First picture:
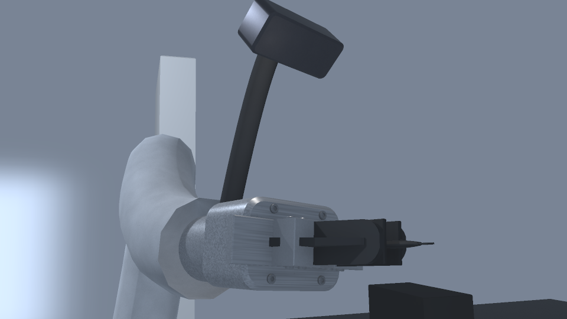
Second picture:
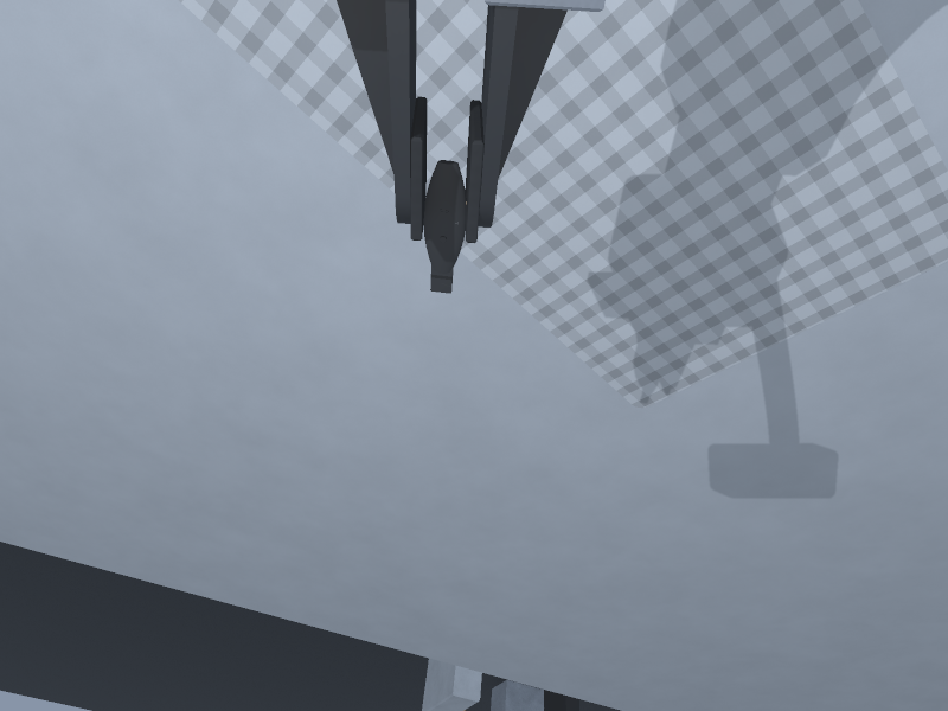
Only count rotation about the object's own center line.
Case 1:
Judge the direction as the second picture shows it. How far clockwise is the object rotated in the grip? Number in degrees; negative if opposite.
6
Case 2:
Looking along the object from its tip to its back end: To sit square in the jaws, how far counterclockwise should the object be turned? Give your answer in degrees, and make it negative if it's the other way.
-6
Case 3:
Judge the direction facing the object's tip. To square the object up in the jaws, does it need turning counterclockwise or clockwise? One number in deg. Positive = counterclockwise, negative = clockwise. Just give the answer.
-6
